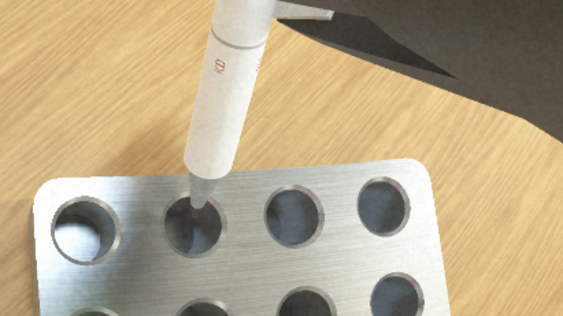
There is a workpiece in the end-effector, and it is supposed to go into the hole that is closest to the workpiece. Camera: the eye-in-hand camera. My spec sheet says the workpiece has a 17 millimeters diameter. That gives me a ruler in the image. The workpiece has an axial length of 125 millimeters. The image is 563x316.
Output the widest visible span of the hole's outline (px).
59
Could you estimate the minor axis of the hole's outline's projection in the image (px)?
57
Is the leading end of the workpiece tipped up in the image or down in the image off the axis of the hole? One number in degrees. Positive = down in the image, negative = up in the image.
28
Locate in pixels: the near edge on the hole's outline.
(167, 236)
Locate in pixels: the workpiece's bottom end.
(194, 216)
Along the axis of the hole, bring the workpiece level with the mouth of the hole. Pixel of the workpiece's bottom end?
(188, 218)
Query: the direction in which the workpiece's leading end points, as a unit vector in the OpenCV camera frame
[-0.16, 0.79, 0.59]
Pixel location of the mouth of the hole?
(194, 224)
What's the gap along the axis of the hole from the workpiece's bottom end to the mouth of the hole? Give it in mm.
8.1 mm
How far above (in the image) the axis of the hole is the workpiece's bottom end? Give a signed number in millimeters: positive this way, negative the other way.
3.0
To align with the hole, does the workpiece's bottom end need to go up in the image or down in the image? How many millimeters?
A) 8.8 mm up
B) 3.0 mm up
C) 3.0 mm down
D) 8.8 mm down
C
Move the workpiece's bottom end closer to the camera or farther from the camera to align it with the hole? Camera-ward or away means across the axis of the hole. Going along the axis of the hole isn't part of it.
Farther
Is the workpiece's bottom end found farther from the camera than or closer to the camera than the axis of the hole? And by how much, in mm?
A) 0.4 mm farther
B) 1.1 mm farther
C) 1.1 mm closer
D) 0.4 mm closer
C
